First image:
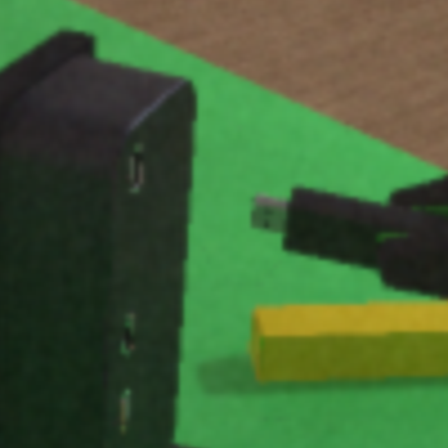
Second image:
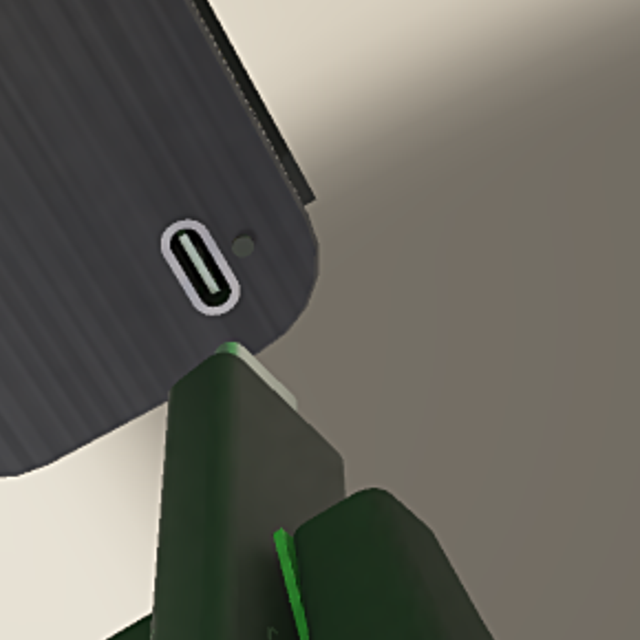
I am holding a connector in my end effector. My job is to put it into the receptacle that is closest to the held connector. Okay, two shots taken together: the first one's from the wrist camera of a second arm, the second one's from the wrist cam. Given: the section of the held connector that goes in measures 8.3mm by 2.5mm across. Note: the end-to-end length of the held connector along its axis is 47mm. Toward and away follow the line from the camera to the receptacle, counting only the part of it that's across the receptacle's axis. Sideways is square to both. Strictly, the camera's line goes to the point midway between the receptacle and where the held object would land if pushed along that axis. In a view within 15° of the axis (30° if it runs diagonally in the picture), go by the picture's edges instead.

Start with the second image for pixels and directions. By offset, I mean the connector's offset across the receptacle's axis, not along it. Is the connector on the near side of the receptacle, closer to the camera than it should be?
Yes
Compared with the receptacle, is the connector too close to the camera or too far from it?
Too close
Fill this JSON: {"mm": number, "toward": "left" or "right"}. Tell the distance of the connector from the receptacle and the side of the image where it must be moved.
{"mm": 1.1, "toward": "left"}
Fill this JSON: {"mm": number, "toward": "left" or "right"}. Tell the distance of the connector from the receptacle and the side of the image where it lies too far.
{"mm": 1.1, "toward": "right"}
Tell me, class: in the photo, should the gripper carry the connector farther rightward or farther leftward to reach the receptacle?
It should carry it farther leftward.
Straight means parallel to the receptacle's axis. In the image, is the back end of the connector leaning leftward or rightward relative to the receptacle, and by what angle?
Leftward, 10°
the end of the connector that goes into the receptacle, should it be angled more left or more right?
left
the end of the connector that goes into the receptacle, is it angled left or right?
right
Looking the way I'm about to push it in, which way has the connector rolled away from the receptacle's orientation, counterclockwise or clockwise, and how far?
Counterclockwise, 15°.
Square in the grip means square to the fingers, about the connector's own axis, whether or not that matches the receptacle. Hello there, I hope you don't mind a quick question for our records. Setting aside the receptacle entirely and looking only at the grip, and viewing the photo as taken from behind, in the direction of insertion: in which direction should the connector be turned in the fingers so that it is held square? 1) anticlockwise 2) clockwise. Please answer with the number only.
2
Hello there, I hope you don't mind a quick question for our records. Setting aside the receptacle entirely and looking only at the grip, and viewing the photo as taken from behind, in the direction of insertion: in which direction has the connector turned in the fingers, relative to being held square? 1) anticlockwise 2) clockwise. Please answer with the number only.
1
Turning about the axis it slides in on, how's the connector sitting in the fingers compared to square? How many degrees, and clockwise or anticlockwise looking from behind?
5 degrees anticlockwise
